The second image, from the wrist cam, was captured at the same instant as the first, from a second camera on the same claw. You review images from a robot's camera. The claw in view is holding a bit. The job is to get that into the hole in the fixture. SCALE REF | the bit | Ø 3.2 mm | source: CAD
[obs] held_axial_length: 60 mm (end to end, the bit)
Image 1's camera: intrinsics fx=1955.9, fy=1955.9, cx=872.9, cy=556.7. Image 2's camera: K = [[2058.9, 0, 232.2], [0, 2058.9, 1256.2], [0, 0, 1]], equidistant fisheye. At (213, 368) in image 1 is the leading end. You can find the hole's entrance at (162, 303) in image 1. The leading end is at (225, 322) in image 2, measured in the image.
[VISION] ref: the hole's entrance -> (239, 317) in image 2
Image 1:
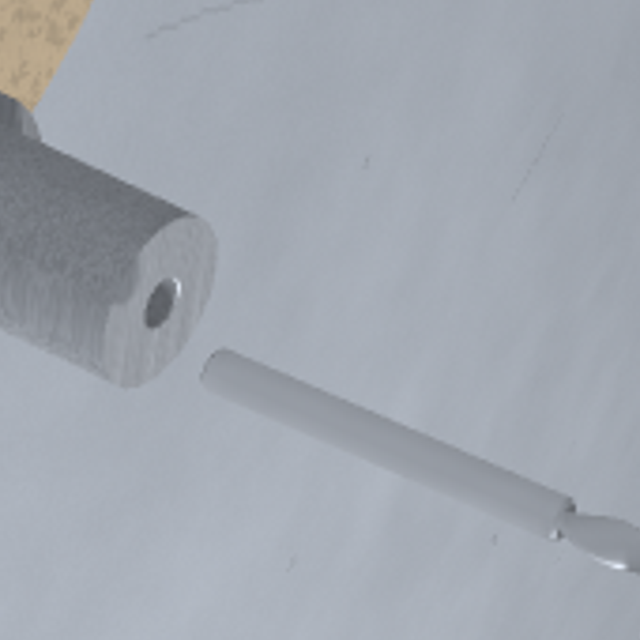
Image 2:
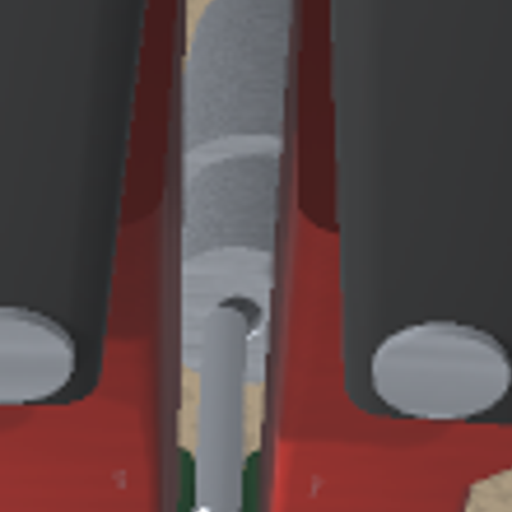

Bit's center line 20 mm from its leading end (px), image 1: (472, 481)
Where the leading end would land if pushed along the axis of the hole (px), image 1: (130, 329)
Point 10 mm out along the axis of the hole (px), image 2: (229, 385)
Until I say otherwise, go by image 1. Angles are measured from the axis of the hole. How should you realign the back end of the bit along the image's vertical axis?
Tilt it down
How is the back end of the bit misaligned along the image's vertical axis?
Tilted up
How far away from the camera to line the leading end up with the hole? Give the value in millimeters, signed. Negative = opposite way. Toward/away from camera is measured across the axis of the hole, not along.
2.5
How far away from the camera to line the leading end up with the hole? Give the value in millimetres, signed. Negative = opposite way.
2.5
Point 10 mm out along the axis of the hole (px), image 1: (288, 362)
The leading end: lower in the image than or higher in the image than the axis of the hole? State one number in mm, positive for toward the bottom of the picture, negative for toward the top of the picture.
2.6
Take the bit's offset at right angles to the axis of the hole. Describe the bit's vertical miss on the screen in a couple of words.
Too far down
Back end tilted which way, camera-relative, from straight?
Toward the camera.
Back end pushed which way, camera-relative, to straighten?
Away from the camera.
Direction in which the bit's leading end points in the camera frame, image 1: [-0.91, -0.39, 0.13]
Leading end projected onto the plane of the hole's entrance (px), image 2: (231, 279)
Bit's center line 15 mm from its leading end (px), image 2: (220, 429)
